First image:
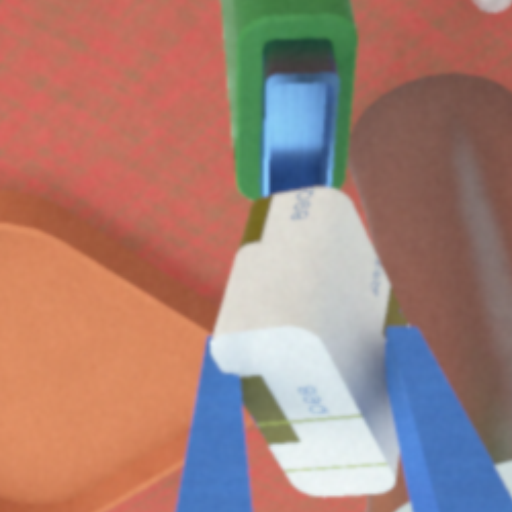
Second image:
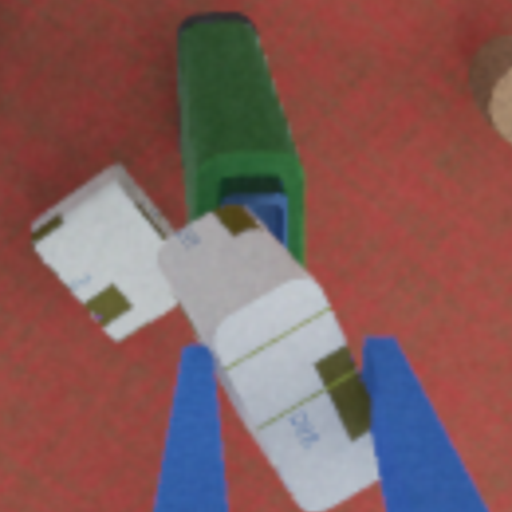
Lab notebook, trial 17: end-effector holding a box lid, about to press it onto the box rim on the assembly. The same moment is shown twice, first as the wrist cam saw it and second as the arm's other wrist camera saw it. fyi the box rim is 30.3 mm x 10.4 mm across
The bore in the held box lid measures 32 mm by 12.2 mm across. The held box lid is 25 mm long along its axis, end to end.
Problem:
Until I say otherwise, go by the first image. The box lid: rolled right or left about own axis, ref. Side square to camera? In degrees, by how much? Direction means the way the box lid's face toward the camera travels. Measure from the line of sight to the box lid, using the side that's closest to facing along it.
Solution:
left, 28°

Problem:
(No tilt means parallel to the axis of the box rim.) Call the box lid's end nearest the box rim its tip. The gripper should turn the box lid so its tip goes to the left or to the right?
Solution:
So the tip goes to the left.

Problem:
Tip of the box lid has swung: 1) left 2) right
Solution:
2

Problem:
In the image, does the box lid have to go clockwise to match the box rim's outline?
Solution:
Yes.

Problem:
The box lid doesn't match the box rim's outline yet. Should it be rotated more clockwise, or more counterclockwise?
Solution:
It should be rotated more clockwise.

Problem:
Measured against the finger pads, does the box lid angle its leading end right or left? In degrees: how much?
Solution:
right, 15°

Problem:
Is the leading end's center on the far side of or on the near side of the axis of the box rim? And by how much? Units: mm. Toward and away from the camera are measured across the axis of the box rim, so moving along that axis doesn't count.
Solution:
far side, 5.6 mm

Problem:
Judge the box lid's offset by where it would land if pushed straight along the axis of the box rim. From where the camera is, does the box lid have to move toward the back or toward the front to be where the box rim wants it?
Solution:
front

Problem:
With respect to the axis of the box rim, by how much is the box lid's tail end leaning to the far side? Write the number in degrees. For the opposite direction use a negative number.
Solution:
-2

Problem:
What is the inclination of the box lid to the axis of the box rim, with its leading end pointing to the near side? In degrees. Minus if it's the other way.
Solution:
-2

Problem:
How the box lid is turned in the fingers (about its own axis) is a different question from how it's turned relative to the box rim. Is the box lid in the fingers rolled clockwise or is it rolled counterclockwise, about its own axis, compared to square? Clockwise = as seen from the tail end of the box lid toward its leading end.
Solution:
counterclockwise
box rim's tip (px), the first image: [299, 153]
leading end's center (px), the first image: [335, 277]
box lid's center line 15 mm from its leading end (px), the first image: [318, 358]
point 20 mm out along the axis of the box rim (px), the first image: [312, 249]
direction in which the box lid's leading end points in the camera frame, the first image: [0.21, -0.72, 0.66]
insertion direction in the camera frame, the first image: [-0.05, -0.74, 0.68]
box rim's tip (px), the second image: [255, 282]
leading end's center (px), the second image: [243, 316]
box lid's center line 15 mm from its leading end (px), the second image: [281, 365]
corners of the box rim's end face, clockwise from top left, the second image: [221, 196], [288, 193], [287, 363], [224, 366]
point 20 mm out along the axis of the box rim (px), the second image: [267, 343]
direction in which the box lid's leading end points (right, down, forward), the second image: [-0.30, -0.41, 0.86]
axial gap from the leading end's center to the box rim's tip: 20.9 mm
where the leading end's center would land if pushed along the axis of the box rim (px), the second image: [233, 254]
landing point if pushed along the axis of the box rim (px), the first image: [320, 176]

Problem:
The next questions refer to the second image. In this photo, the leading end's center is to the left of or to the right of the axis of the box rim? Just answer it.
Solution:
left

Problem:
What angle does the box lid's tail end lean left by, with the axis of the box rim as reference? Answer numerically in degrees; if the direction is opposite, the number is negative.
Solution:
-15

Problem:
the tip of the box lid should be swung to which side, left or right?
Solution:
right
